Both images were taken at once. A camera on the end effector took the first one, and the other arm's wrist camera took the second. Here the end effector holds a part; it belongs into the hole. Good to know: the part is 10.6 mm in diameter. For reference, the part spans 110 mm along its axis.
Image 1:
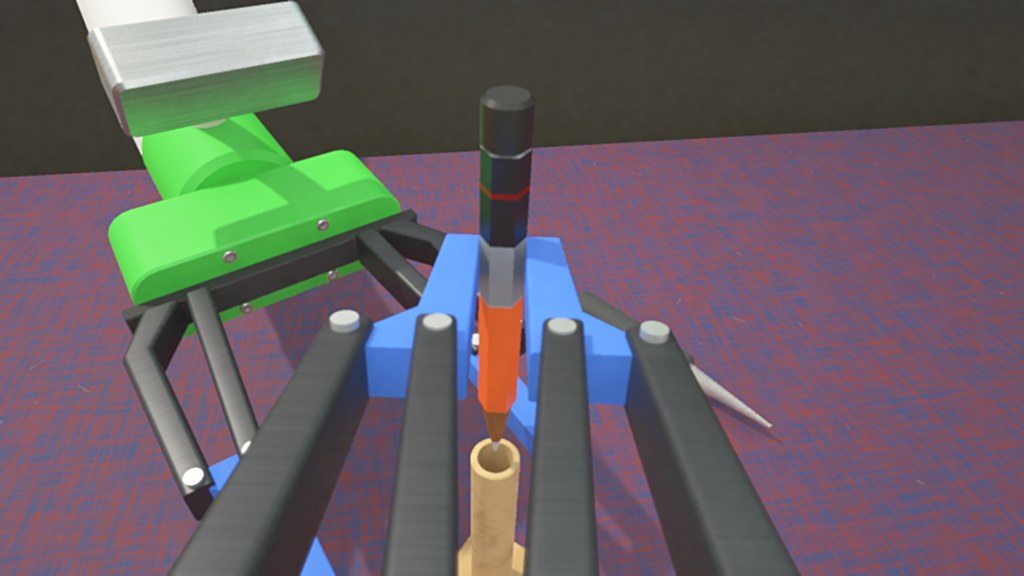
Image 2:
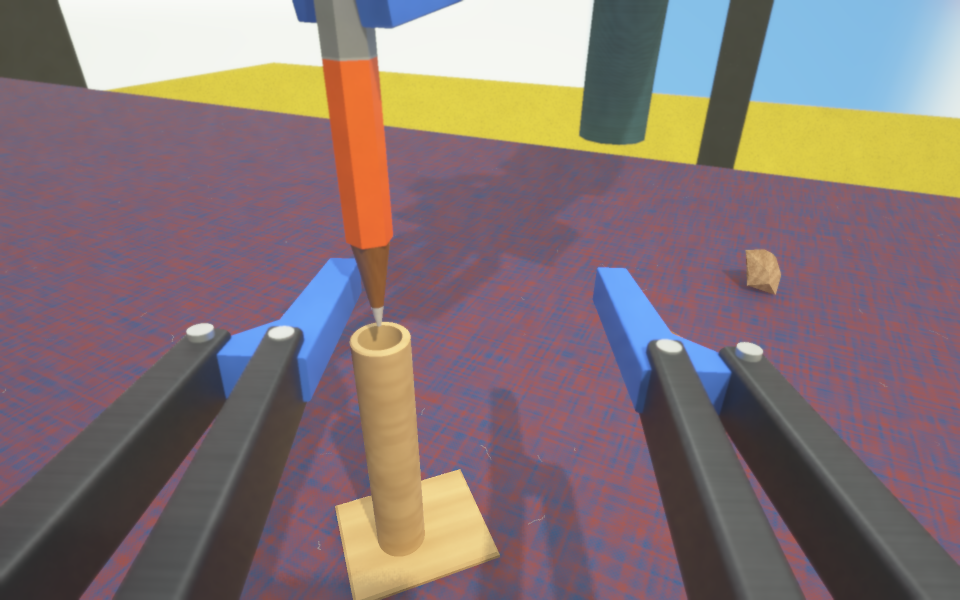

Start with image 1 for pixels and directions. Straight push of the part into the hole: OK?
Yes. It's lined up and straight, so guide it straight in.
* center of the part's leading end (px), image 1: (495, 450)
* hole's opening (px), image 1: (495, 457)
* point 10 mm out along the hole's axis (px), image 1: (496, 436)
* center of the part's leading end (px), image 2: (379, 325)
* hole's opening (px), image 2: (380, 337)
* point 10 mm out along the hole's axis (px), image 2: (376, 302)
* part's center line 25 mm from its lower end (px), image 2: (368, 230)
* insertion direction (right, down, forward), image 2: [0.00, 0.86, 0.51]
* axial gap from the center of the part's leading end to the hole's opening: 3.6 mm
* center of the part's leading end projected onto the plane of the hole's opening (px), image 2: (380, 337)
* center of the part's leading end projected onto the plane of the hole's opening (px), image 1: (495, 457)
